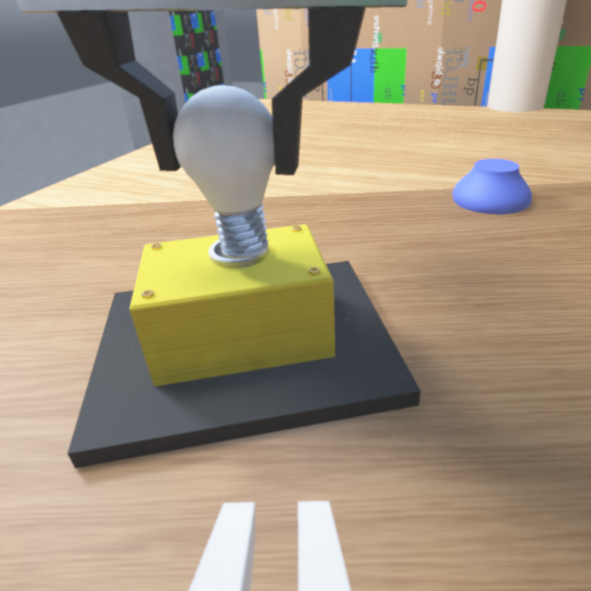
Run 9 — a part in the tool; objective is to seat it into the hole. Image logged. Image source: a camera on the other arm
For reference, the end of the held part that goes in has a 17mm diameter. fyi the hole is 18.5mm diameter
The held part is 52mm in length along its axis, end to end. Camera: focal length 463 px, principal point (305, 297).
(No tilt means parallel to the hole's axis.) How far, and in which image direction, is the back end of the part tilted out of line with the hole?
1.7° to the left
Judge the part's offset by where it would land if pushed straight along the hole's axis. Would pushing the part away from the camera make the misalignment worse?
No
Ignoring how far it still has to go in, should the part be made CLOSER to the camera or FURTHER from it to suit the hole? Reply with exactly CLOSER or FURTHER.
FURTHER
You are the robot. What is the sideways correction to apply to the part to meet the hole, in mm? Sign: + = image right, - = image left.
-2.3 mm
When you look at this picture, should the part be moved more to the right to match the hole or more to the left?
left
